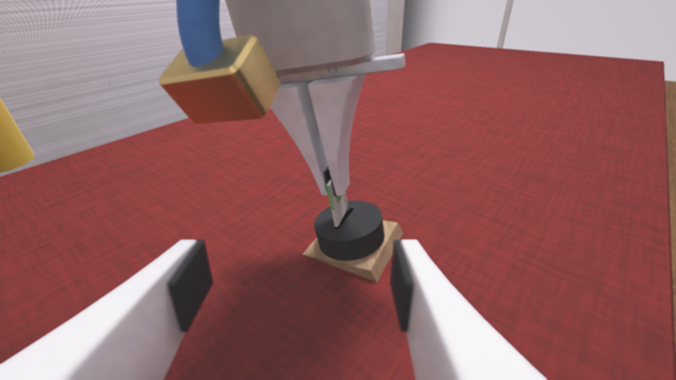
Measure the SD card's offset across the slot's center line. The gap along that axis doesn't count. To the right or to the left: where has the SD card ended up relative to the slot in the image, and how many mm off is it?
To the left, 1.5 mm

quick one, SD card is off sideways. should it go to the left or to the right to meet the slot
to the right

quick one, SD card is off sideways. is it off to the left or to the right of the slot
to the left

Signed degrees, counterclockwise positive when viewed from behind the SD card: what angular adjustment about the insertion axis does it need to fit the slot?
-10
